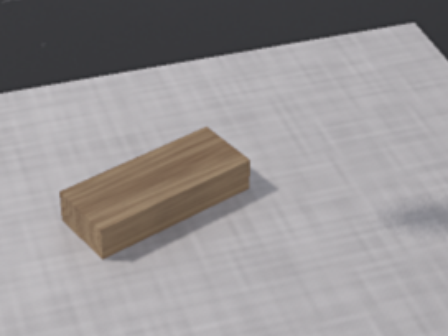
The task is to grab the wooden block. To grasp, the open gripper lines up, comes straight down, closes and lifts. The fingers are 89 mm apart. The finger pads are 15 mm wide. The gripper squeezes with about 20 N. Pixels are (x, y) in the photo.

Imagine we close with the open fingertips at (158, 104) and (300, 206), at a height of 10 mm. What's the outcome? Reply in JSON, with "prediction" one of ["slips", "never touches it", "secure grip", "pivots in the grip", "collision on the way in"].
{"prediction": "secure grip"}
